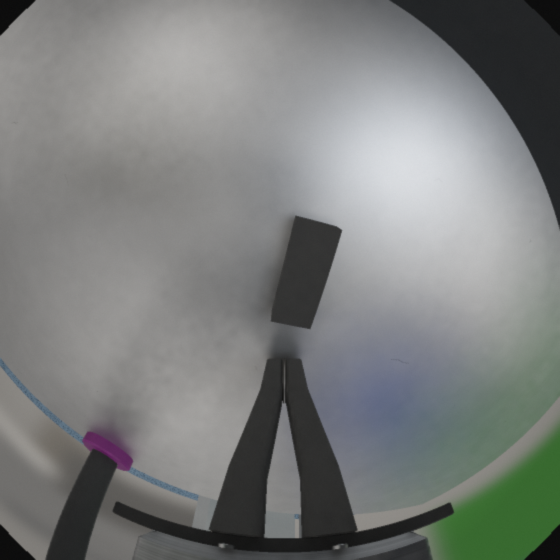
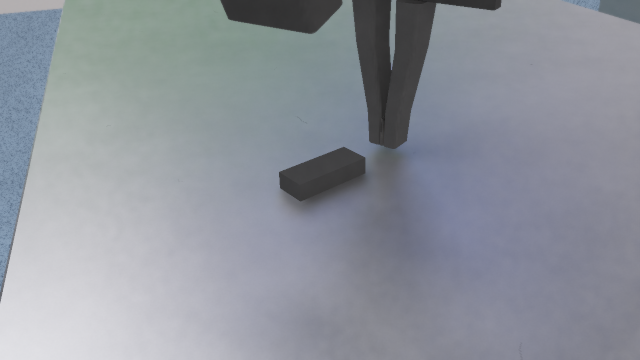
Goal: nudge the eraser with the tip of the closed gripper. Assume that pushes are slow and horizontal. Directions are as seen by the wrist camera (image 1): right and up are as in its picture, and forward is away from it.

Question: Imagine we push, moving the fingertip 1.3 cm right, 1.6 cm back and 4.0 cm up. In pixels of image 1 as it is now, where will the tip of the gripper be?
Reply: [311, 305]

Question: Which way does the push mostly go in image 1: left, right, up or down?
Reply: up

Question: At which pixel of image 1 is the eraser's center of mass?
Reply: [303, 274]

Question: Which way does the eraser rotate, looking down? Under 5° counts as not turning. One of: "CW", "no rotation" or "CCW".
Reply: CCW

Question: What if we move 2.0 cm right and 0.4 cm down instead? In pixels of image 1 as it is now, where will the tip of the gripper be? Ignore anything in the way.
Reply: [316, 374]
